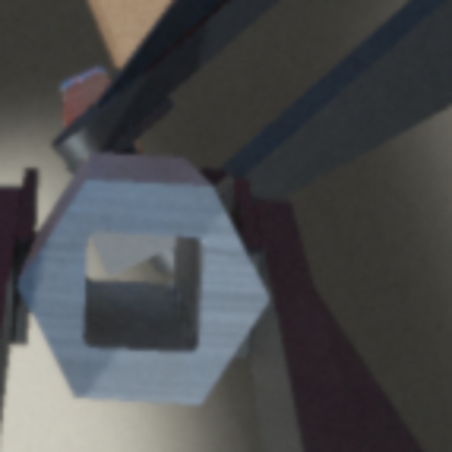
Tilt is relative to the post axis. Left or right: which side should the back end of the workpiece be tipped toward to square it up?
Right
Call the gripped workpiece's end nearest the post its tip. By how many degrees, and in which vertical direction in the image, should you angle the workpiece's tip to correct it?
4° up
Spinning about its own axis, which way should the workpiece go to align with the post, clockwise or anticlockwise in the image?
It should go anticlockwise.
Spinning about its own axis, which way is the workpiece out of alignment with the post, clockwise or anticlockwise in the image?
It's out clockwise.
